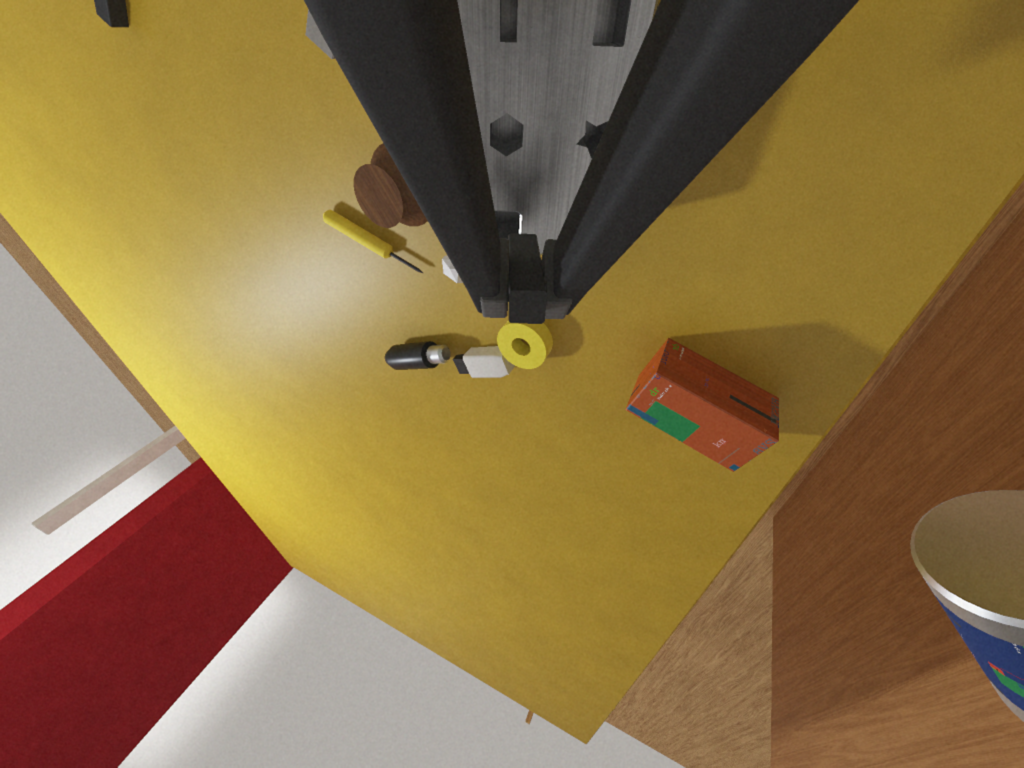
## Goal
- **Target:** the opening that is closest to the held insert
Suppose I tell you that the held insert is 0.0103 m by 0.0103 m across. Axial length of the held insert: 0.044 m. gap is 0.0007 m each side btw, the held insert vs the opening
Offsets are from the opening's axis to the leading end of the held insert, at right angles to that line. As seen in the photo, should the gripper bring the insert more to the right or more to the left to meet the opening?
It should bring it more to the left.

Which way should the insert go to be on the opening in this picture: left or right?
left

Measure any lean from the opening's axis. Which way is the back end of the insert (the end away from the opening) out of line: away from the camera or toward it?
Toward it

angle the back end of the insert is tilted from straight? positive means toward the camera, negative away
+3°
